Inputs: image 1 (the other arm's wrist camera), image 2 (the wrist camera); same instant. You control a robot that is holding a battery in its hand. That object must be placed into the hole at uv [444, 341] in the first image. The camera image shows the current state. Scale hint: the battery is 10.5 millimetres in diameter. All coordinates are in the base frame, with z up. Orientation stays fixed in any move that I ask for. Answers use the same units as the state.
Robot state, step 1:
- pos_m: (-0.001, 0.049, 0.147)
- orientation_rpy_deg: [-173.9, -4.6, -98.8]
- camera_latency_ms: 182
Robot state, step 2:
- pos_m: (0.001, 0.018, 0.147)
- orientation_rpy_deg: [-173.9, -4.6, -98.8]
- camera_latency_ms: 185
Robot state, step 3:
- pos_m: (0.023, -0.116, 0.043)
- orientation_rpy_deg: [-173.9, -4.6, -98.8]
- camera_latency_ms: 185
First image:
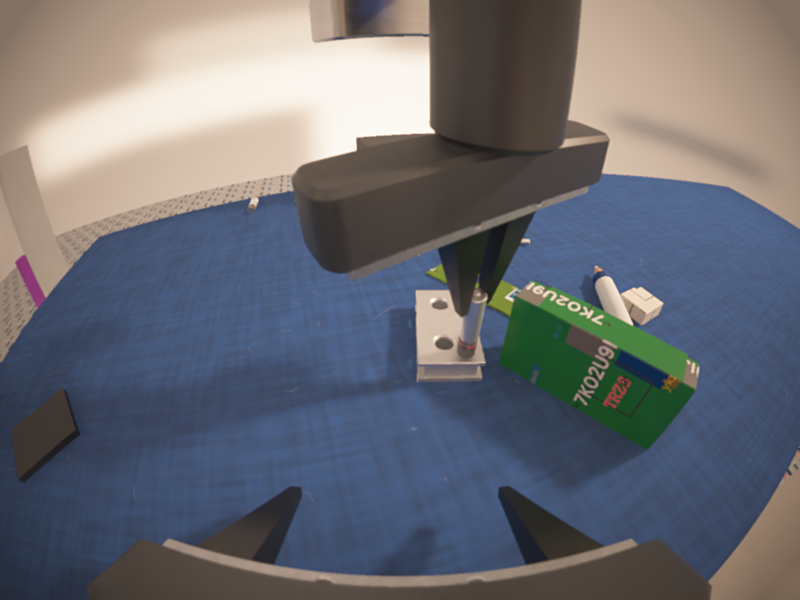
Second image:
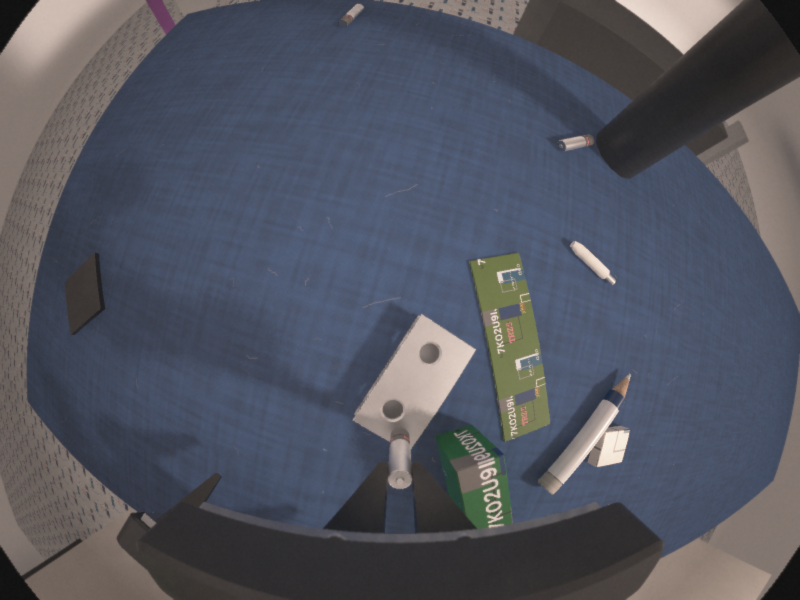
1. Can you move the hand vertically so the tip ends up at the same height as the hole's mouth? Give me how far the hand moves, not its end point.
(0.000, 0.000, -0.002)
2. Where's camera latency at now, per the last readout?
185 ms
